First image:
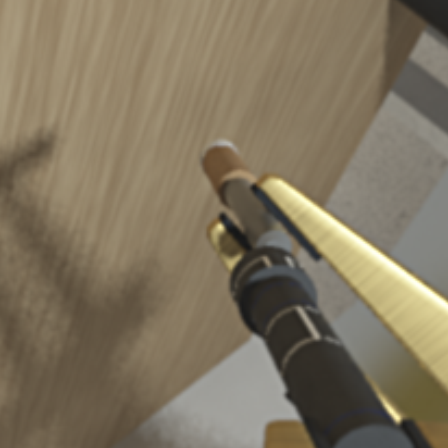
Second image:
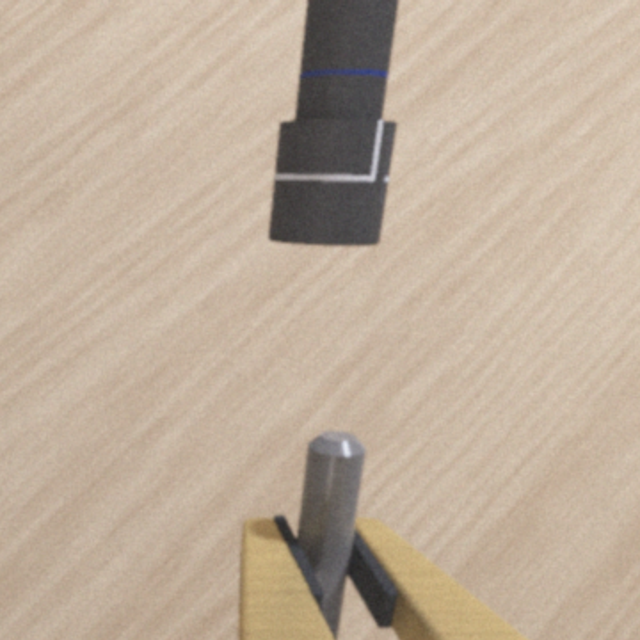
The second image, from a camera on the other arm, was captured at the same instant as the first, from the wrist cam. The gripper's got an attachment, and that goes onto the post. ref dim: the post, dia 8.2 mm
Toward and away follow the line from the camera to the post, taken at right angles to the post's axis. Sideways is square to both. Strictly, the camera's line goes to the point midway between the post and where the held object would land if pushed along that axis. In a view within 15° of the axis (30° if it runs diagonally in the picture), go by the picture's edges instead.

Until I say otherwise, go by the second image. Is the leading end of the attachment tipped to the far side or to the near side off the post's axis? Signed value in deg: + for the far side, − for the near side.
-2
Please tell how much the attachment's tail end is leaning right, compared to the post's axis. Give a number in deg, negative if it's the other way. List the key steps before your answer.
Leading end at [322, 242]
20 mm back along its center line: [342, 79]
If it were straight, that would be at [341, 79]
The difference has a component of 1.1 px right
At about 8.1 px/mm, that's 1.1 / 8.1 = 0.1 mm
Its tail end leans asin(0.1 / 20) = 0° that way
Final answer: 0
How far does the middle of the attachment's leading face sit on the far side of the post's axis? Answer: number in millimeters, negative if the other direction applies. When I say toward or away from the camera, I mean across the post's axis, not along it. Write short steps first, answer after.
The second image: leading end at [322, 242], post at [338, 436]
The first image: leading end at [265, 281], post at [275, 250]
Let g be the gap along the axis, d the offset away from the second image's camera, and s the offset to the right in the second image
s ≈ -5.4 mm
In the second image it looks 26.2 mm out along the axis: 0.95 g + 0.3 d + 0.01 s = 26.2
In the first image it looks 4.4 mm out along the axis: 0.33 g - 0.94 d + 0.12 s = 4.4
Solving: g = 26.4 mm, d = 3.9 mm
Final answer: 3.9
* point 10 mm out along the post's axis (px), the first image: [283, 263]
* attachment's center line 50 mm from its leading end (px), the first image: [316, 368]
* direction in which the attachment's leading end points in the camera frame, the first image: [0.01, -0.39, 0.92]
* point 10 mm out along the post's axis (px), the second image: [347, 368]
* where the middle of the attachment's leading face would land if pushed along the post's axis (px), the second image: [301, 424]
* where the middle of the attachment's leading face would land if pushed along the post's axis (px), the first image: [246, 245]
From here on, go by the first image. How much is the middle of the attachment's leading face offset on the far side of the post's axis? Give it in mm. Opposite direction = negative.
-4.5
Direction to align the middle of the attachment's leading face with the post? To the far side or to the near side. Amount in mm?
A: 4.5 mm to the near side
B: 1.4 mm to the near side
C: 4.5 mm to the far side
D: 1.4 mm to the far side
C
